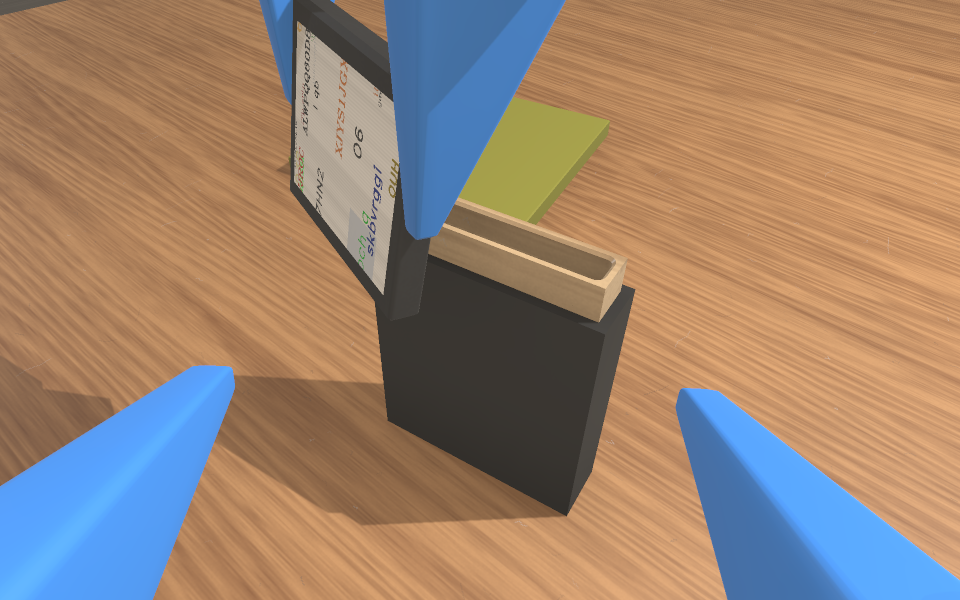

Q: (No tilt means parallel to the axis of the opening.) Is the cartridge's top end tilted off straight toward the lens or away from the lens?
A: Away from the lens, 4.6 degrees.
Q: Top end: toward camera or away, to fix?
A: toward
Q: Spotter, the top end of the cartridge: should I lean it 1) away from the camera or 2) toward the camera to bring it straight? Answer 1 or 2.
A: 2
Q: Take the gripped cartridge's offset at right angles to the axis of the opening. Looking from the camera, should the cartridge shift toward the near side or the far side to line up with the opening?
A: Far side
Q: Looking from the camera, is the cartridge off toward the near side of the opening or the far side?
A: Near side
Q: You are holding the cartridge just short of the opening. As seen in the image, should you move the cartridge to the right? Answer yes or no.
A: Yes
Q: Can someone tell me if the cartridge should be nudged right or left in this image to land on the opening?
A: It should be nudged right.
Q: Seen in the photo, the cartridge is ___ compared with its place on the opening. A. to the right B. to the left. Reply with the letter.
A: B
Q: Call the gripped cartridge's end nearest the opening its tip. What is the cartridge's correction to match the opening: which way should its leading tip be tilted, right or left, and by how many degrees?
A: Right, 9.5 degrees
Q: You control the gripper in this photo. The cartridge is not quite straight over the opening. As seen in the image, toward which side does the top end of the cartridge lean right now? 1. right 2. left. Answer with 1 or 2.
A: 1
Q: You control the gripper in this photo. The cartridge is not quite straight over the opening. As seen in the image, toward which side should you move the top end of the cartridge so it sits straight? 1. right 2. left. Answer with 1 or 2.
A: 2
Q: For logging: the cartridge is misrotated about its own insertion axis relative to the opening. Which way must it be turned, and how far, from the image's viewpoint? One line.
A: counterclockwise 26.2 degrees
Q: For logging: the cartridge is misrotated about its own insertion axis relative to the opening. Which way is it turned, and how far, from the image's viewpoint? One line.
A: clockwise 26.2 degrees
